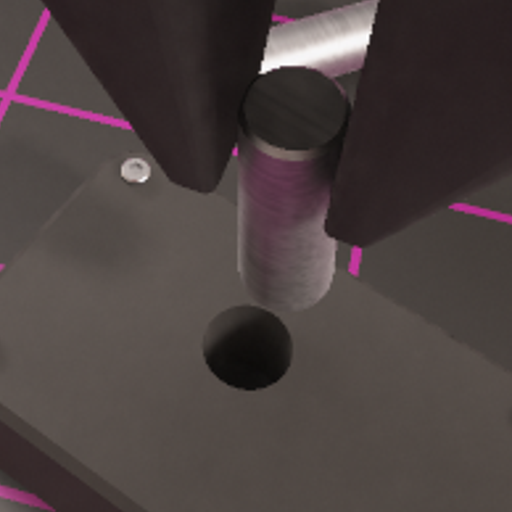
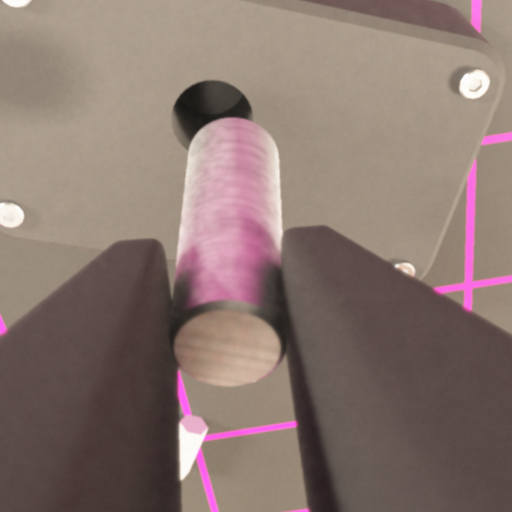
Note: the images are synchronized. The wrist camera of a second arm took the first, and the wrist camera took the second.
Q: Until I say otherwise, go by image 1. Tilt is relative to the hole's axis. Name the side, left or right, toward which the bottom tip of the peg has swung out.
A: right
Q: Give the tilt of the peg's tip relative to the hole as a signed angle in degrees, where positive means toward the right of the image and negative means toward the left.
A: +5°
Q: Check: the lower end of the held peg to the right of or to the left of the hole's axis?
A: right
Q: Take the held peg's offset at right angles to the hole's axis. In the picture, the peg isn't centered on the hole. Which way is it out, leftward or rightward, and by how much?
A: Rightward, 3 mm
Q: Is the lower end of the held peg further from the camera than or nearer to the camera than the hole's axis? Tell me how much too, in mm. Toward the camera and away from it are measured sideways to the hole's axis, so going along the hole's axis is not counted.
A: 2 mm further
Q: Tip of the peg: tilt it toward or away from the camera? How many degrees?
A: Toward, 5°
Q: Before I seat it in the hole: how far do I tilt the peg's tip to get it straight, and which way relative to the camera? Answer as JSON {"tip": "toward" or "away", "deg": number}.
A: {"tip": "toward", "deg": 5}
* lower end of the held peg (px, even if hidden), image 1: (286, 270)
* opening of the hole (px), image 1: (247, 346)
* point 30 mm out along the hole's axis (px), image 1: (273, 219)
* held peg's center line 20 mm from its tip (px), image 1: (290, 183)
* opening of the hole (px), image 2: (212, 120)
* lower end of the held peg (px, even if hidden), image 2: (233, 156)
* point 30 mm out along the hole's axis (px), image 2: (219, 227)
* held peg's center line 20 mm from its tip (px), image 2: (230, 255)
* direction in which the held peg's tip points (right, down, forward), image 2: [-0.02, -0.69, 0.72]
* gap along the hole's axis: 17 mm
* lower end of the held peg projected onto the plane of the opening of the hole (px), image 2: (228, 104)
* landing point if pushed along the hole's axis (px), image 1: (270, 337)
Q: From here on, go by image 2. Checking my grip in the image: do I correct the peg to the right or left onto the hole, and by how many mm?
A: Left, 2 mm
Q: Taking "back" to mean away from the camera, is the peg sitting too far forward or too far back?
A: too far forward
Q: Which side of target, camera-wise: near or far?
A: Near.
